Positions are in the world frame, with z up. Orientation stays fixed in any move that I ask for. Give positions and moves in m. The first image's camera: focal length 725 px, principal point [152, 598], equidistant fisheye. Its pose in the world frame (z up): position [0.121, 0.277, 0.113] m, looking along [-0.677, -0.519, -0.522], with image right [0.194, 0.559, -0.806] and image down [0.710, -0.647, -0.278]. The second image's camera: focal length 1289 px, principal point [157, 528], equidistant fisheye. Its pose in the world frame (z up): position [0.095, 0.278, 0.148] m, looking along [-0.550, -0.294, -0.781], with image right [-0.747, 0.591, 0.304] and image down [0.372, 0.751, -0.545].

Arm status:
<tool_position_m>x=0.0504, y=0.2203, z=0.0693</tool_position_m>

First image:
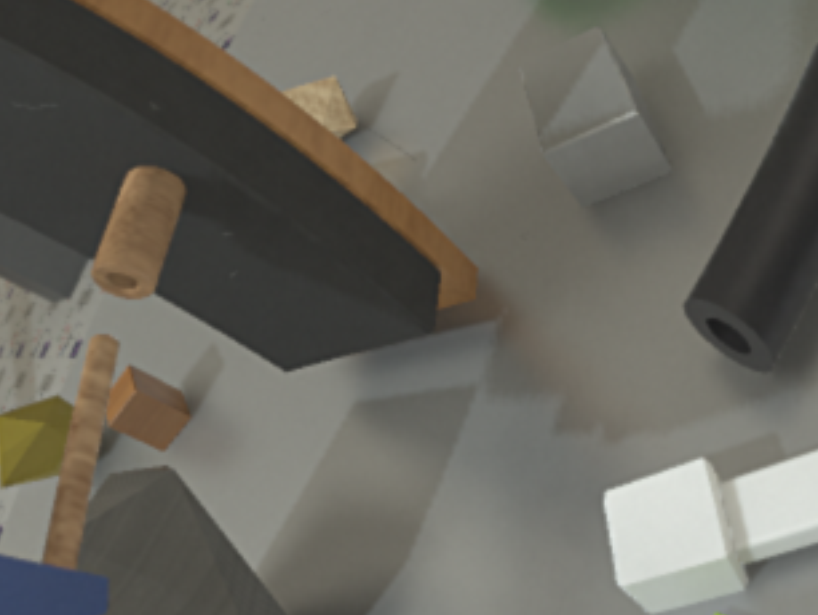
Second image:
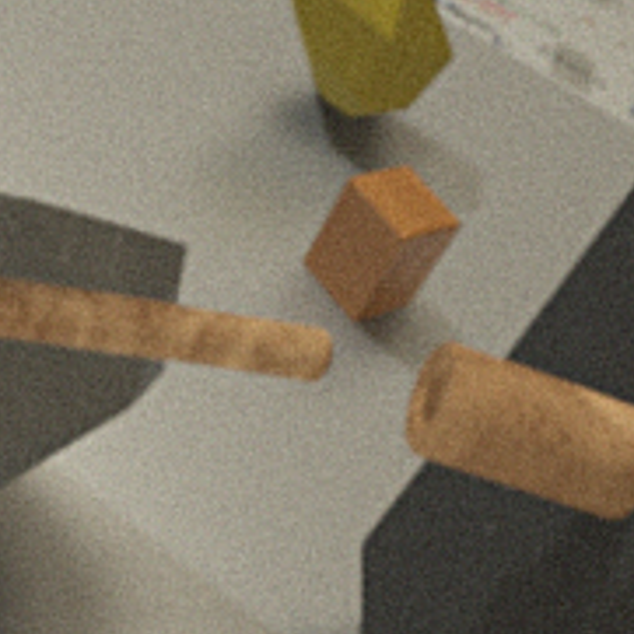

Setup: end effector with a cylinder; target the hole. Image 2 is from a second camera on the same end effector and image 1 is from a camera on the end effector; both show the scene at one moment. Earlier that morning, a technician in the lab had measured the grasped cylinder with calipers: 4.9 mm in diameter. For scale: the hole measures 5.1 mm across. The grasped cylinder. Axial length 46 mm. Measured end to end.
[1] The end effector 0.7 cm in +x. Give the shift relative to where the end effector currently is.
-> x=0.0070, y=0.0000, z=0.0000
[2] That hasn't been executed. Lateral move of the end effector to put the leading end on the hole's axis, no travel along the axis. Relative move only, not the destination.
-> x=0.0014, y=0.0014, z=0.0012
